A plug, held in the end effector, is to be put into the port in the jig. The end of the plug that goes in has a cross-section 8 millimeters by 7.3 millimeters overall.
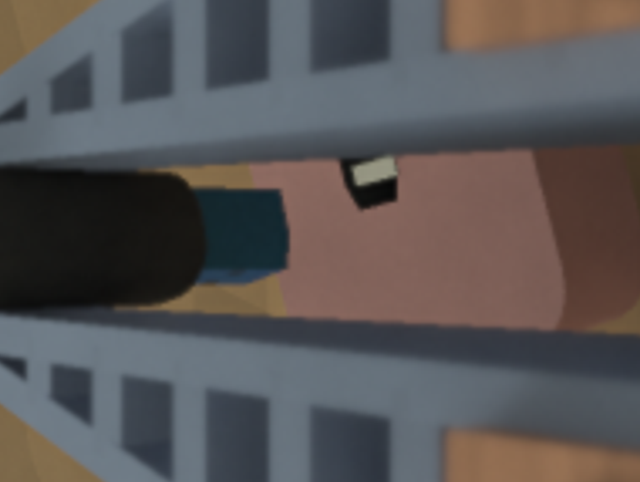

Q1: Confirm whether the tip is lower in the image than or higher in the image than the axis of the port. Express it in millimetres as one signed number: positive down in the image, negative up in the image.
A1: 4.2
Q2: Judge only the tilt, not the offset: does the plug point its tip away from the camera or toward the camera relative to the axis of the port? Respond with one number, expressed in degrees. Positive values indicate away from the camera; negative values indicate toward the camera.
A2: 4
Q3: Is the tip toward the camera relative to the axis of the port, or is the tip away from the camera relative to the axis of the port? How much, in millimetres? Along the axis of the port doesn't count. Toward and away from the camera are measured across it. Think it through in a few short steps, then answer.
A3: Tip at (261, 239), port at (369, 172)
Gap along the axis ≈ 26.6 mm
Pushed straight in, it lands at (451, 192)
Its miss has a component of 75.3 px toward the camera
Scale that way ≈ 6.95 px/mm
Offset = 75.3 / 6.95 = 10.8 mm
Answer: toward, 10.8 mm
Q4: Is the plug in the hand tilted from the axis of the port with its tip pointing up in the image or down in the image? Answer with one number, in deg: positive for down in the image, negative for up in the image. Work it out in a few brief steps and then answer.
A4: Tip at (261, 239)
20 mm back along its center line: (92, 239)
If it were straight, that would be at (89, 281)
The difference has a component of 40.3 px up in the image
At about 11.57 px/mm, that's 40.3 / 11.57 = 3.5 mm
Its back end leans asin(3.5 / 20) = 10° that way, so its tip points down in the image
Answer: 10
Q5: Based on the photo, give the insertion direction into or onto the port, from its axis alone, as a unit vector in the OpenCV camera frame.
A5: [0.83, -0.18, 0.53]
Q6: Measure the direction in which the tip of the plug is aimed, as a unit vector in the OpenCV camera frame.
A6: [0.81, 0.00, 0.58]
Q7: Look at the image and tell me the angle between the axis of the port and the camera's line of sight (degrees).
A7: 45 degrees
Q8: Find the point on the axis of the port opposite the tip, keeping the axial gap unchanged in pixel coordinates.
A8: (183, 213)
